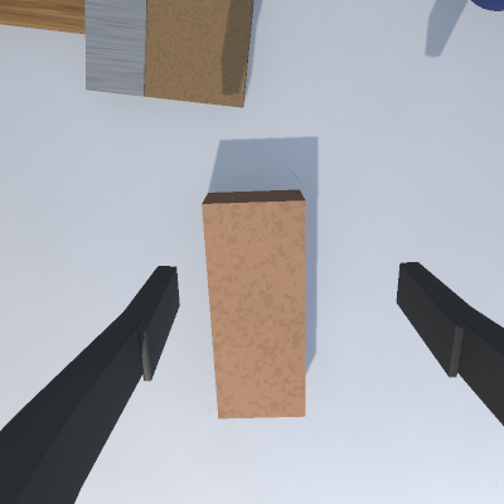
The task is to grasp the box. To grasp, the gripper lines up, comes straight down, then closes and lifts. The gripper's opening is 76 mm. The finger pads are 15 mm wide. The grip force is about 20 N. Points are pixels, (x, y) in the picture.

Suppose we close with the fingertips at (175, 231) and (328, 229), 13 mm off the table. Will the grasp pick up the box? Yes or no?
Yes
